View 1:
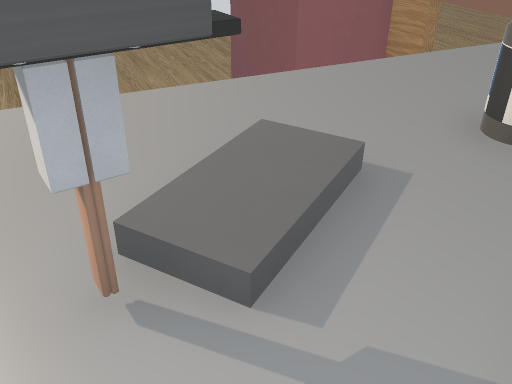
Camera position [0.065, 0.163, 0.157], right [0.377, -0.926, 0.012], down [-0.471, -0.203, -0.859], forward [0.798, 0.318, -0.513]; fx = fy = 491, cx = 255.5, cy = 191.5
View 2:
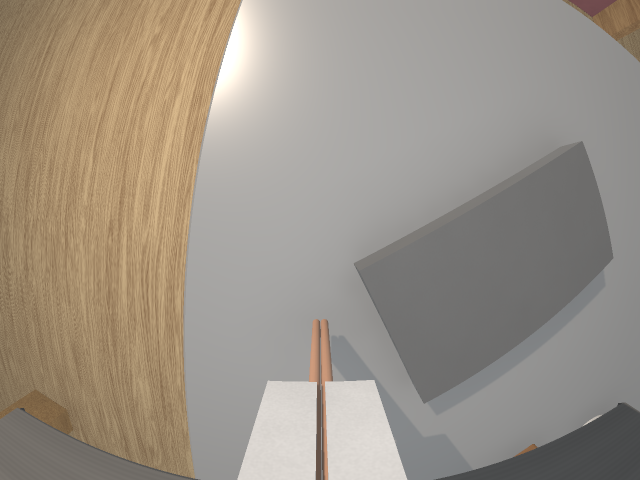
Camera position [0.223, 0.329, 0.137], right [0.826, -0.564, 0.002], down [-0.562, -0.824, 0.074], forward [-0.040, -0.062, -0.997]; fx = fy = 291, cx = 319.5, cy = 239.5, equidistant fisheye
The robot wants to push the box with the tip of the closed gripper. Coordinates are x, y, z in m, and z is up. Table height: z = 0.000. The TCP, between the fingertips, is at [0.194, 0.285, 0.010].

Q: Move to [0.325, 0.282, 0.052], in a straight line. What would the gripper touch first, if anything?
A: The box

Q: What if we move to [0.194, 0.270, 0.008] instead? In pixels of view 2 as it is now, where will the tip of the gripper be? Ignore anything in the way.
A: [337, 354]

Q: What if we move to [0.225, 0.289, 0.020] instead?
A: [376, 295]

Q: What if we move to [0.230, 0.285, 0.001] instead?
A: [382, 286]

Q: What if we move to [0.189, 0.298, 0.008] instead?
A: [296, 316]
